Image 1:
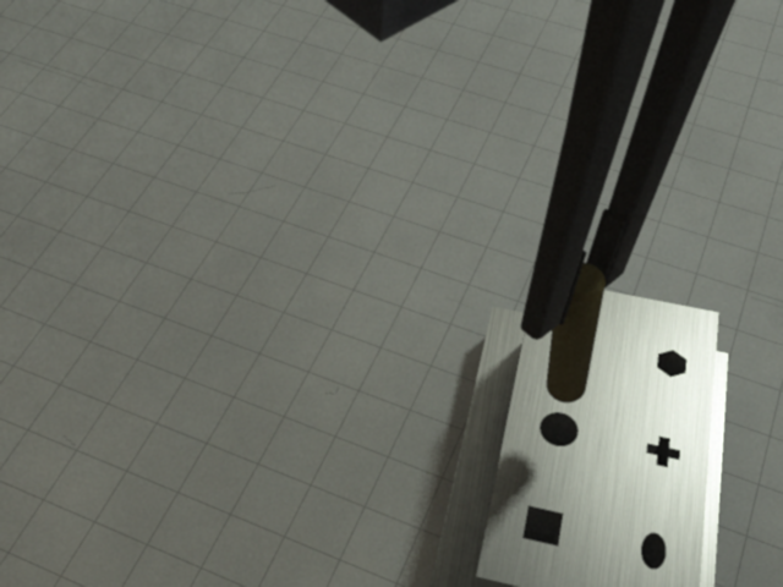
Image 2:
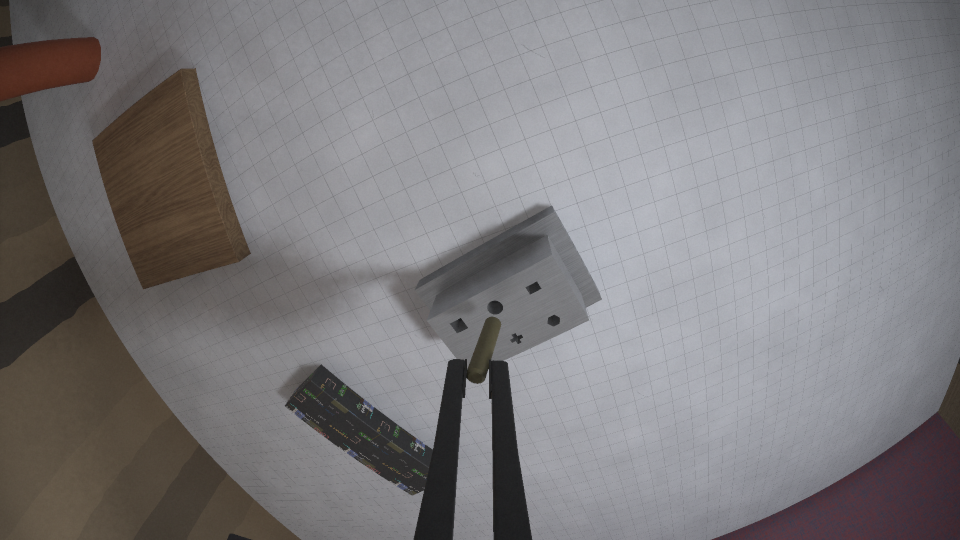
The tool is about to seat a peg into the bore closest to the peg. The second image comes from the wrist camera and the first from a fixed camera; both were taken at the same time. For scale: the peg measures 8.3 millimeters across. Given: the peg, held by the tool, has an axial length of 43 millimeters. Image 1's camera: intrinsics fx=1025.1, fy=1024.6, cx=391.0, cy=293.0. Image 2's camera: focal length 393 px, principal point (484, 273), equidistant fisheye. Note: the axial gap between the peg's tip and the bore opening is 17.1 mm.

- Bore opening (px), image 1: (559, 429)
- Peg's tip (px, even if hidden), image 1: (565, 387)
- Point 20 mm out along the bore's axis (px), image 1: (572, 383)
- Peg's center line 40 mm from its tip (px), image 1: (580, 288)
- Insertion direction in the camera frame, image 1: [-0.01, 0.58, 0.81]
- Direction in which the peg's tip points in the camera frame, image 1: [0.08, 0.51, 0.85]
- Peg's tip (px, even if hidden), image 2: (493, 322)
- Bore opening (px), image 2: (495, 307)
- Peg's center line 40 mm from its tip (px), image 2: (476, 372)
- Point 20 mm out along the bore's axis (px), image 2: (493, 327)
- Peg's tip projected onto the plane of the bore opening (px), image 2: (494, 305)
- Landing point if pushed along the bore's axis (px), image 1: (554, 425)
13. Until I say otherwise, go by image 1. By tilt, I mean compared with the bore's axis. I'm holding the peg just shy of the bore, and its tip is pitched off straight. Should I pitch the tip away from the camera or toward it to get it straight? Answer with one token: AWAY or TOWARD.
TOWARD
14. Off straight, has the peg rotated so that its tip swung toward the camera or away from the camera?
Away from the camera
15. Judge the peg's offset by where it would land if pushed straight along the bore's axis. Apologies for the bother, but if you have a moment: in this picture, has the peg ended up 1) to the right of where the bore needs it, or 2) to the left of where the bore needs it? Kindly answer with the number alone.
2
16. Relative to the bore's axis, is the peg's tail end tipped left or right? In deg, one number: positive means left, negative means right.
+3
